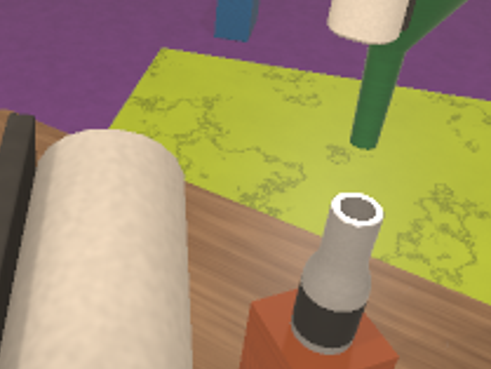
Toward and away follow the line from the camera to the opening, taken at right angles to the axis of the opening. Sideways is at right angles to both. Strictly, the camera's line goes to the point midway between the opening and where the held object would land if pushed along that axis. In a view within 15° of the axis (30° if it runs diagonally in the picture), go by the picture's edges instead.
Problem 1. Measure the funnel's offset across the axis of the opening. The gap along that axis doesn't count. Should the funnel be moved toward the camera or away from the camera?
away from the camera

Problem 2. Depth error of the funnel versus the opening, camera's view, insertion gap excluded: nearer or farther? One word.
nearer

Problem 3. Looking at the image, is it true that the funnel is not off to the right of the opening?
Yes

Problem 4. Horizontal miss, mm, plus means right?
-3.7 mm

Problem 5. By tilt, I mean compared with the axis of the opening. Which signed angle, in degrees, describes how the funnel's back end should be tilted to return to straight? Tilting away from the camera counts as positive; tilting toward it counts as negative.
-7°

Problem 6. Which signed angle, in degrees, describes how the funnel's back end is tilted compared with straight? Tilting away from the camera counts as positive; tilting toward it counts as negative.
+7°

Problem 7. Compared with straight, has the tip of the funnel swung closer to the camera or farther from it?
closer
